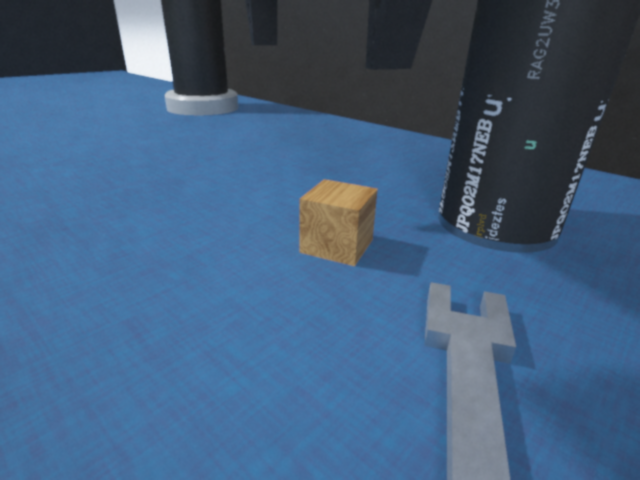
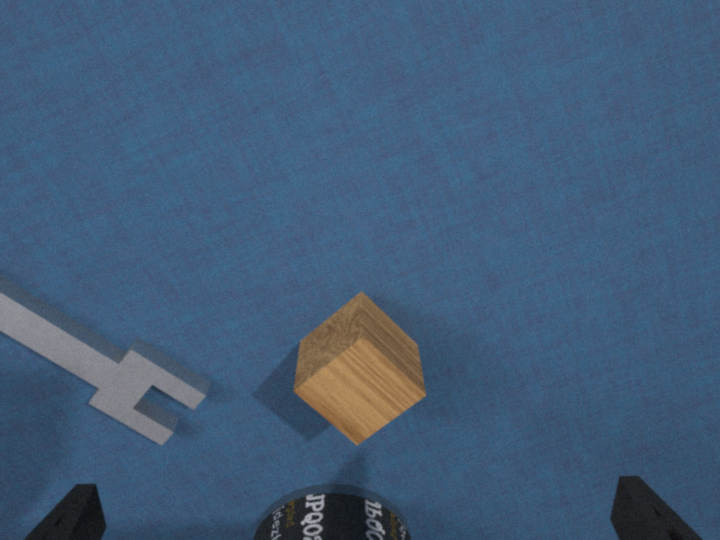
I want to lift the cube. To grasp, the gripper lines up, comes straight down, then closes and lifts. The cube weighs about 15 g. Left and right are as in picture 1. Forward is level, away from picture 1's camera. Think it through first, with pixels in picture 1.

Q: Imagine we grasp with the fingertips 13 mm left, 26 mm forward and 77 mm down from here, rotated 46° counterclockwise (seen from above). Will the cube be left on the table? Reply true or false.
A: Open fingertips: (198, 192) and (384, 223)
Their height above the table: 13 mm
Way in: clear.
The fingers overlap it by 16 mm from their tips.
Width at the pads: 31 mm
Once gripped, the pads press on it about 10° from head-on.
Weight: about 15 g
Center of mass: (338, 220), 9 mm horizontally from the middle of where it's gripped
The pads can hold that.
Answer: false
